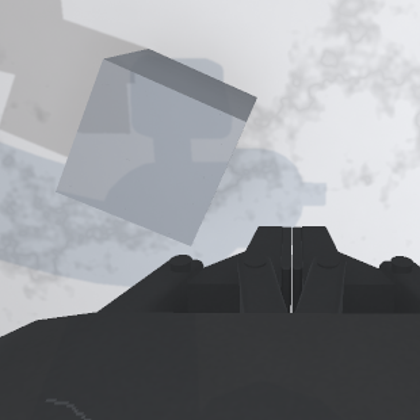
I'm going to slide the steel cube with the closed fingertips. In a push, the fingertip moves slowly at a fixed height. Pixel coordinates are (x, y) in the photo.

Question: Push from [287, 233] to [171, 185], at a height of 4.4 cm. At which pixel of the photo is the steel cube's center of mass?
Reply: [168, 139]

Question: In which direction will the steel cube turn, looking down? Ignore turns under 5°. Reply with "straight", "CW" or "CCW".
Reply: CW
